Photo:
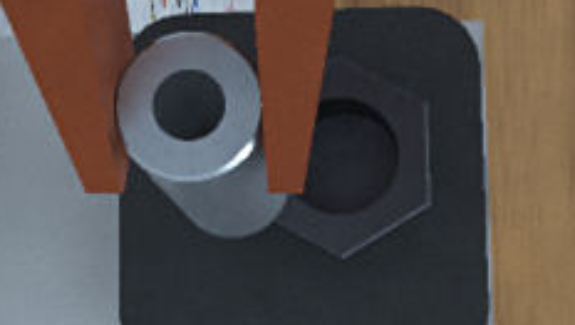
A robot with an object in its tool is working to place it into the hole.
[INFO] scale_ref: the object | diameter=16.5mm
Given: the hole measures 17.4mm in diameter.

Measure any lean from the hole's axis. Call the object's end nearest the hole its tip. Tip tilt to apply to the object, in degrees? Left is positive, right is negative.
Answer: -3°
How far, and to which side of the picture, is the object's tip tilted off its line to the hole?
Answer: 3° to the left
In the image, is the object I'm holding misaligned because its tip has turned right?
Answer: No
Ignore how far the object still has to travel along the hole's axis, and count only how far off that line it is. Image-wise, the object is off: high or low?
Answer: Low
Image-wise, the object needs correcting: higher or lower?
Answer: Higher
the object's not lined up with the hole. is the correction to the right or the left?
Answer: to the right
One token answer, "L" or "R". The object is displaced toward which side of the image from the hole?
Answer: L
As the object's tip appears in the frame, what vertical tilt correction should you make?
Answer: Tip tilted up
